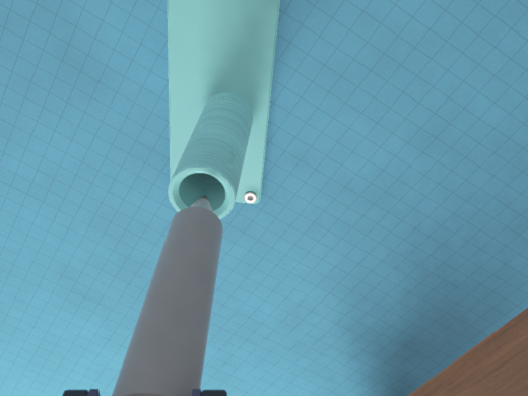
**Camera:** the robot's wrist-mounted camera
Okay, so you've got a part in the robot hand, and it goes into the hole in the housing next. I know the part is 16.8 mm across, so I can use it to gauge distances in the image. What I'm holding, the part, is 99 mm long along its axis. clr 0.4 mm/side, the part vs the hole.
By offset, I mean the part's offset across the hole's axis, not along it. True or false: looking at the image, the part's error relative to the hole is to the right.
True
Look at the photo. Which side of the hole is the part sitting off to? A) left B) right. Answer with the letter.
B
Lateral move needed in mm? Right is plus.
-1.3 mm
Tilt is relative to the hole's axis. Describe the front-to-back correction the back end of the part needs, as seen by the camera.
Leaning away from the camera
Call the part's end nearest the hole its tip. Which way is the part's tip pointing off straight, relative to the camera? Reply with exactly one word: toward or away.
away
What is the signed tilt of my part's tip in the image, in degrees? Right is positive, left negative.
-2°
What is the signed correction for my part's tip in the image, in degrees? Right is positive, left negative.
2°
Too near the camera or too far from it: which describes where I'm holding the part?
Too near the camera.
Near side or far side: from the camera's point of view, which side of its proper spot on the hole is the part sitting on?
Near side
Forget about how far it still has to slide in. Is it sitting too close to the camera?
Yes
